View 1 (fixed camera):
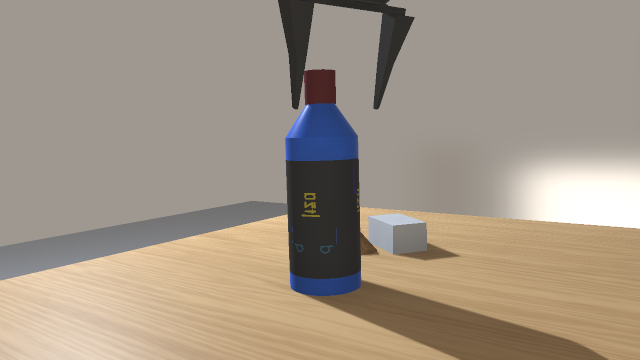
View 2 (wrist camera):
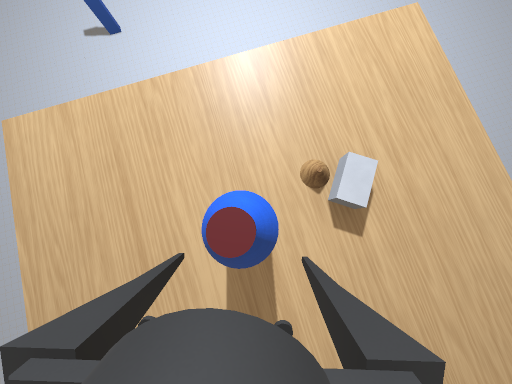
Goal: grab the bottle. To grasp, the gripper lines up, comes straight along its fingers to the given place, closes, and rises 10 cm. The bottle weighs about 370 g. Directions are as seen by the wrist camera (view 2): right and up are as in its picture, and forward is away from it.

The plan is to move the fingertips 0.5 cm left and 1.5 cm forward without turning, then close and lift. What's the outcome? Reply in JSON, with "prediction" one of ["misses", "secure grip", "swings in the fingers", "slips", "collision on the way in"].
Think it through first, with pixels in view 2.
Open fingertips: [184, 248] and [290, 251]
Their height above the table: 14.5 cm
Way in: clear.
The fingers overlap it by 1.2 cm from their tips.
They meet a corner or a slope.
That's too steep for friction to hold.
Answer: {"prediction": "slips"}

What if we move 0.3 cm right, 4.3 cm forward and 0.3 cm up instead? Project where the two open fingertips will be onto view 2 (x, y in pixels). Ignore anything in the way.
[204, 237] and [294, 240]

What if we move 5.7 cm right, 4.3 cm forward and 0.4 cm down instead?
[261, 244] and [352, 247]
